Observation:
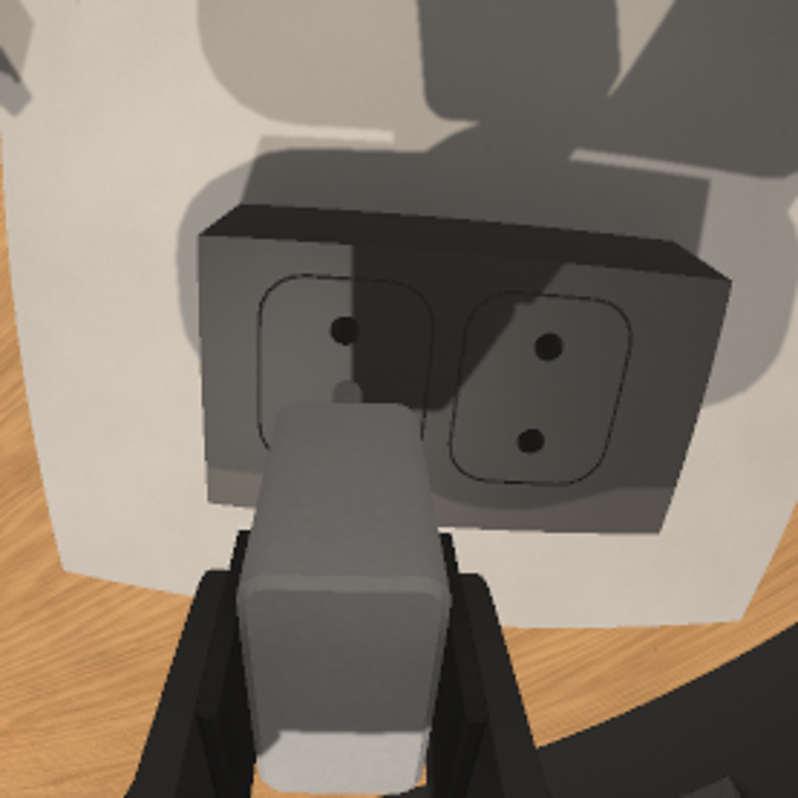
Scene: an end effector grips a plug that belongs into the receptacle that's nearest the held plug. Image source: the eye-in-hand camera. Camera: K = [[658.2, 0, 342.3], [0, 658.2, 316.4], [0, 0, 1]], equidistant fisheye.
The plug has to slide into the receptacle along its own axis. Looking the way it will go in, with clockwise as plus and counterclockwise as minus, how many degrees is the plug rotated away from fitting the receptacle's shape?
-2.3°
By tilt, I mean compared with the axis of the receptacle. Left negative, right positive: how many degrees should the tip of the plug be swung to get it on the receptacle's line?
4.4°
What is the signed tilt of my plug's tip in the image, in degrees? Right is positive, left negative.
-4.4°
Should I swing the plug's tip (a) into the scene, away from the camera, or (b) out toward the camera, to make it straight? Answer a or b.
b
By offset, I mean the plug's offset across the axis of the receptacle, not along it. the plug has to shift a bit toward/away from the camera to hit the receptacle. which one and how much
toward, 4.2 mm
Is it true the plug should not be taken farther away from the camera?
Yes
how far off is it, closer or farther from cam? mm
farther, 4.2 mm
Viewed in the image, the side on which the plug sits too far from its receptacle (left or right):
Right
